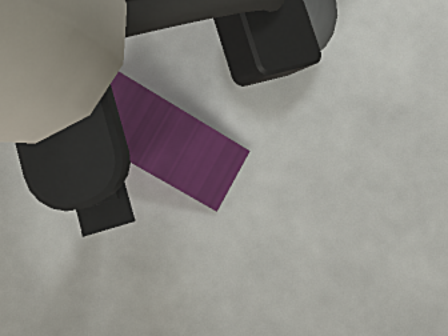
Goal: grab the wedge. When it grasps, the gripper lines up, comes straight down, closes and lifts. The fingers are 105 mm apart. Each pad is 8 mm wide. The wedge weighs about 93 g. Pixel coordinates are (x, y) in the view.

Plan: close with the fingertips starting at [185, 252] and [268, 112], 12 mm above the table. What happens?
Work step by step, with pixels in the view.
Way in: clear.
Between the pads: nothing. They close 6 mm short of it.
Answer: The fingers miss it, and close on air.
